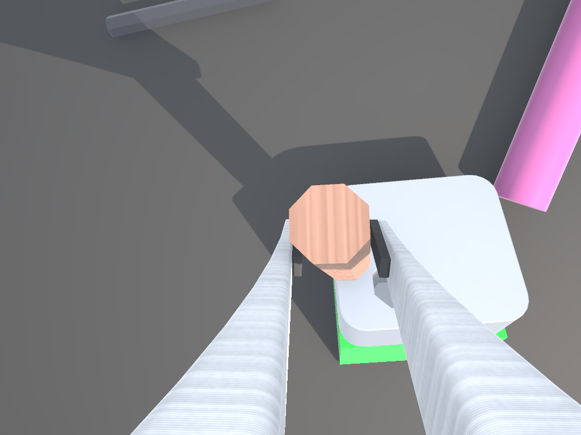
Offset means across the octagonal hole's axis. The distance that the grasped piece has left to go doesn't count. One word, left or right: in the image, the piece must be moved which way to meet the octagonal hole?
right

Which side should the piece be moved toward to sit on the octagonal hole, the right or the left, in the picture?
right

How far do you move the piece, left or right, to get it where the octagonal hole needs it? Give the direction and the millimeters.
18 mm right

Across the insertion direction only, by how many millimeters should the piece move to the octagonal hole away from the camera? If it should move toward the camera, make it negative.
-4 mm

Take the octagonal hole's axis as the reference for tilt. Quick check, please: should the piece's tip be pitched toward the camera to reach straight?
Yes
